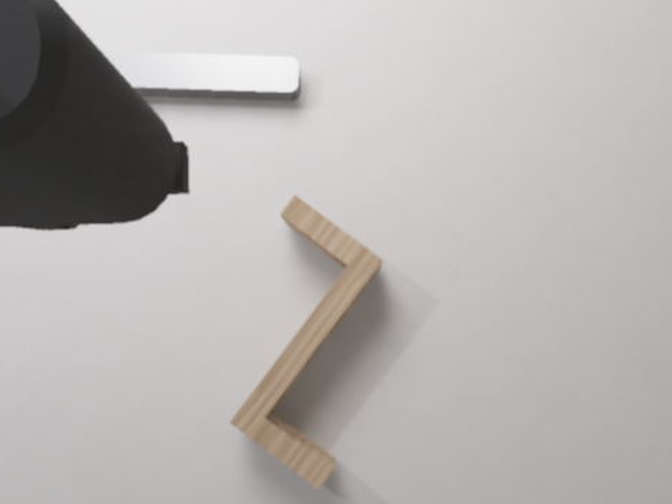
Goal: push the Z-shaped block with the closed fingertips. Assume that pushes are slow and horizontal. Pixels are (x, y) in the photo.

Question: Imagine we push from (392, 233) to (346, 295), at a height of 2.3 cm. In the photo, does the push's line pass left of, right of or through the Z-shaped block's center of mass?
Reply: Through it

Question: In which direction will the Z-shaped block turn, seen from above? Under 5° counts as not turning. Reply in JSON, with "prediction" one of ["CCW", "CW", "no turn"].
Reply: {"prediction": "no turn"}
